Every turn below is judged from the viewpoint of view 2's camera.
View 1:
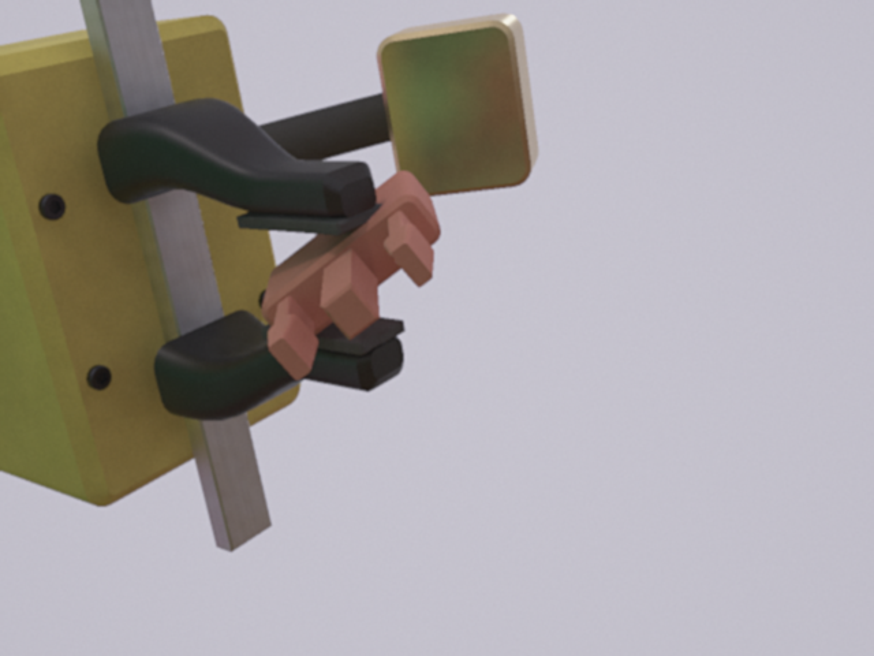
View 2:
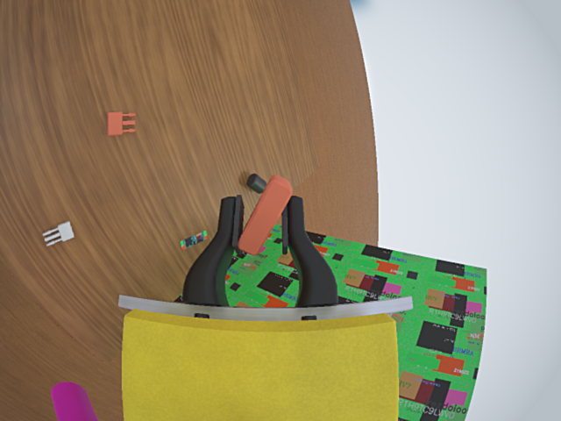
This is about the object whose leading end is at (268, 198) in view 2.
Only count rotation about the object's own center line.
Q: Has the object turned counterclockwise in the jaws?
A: no

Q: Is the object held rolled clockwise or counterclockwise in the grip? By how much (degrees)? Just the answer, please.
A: clockwise, 28.9°
